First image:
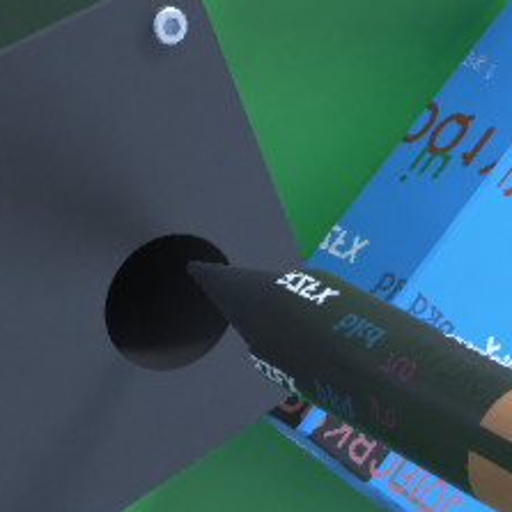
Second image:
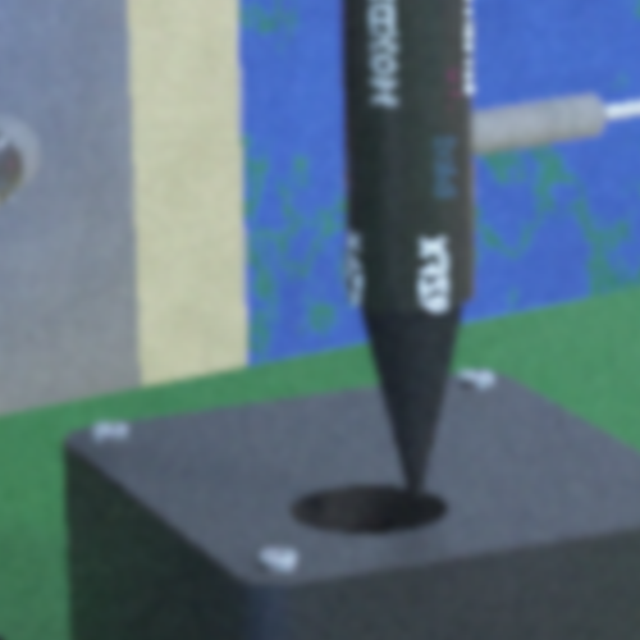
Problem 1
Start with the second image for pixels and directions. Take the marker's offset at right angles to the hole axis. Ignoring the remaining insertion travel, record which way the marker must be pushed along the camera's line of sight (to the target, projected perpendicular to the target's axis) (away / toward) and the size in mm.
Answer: Away, 1.3 mm
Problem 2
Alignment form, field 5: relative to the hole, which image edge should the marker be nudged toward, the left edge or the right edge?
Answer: Left edge
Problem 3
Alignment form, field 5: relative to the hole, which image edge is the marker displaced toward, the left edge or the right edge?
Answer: Right edge
